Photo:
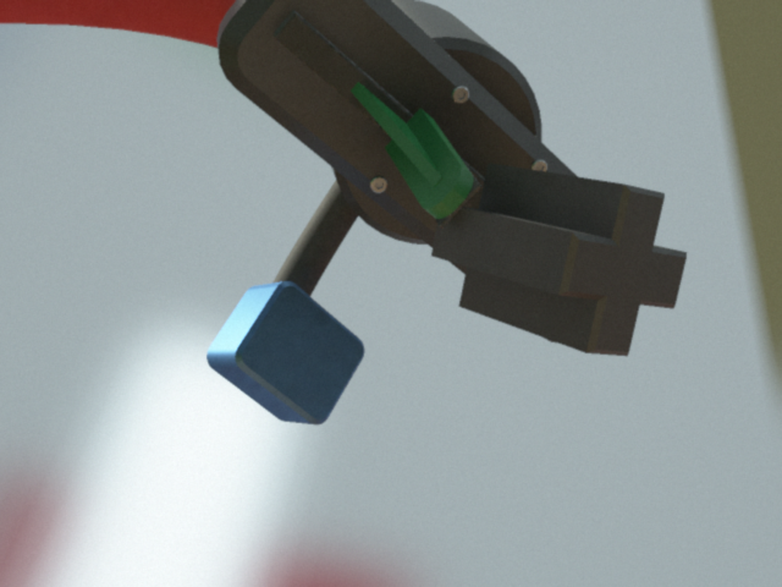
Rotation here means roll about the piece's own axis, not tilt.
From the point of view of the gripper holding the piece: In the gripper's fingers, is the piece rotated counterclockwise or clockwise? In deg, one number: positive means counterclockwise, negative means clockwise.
-27
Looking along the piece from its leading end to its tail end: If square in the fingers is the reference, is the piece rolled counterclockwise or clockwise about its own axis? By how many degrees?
Counterclockwise, 27°
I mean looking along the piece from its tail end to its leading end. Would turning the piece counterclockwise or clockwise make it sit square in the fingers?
Counterclockwise
